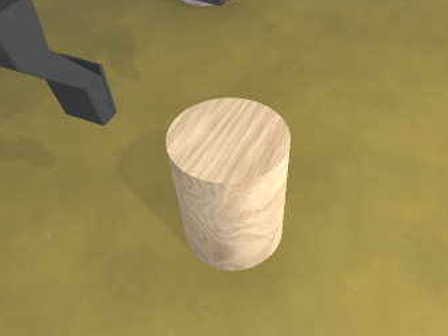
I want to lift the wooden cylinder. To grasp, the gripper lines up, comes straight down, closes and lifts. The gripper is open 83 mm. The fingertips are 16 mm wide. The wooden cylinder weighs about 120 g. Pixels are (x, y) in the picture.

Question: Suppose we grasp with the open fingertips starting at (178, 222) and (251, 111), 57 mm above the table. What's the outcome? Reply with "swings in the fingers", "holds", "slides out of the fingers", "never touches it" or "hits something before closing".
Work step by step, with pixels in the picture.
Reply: Way in: clear.
The fingers overlap it by 18 mm from their tips.
Width at the pads: 57 mm
Once gripped, the pads press on it head-on.
Weight: about 120 g
Center of mass: (231, 188), 6 mm horizontally from the middle of where it's gripped
The pads can hold that.
Answer: holds
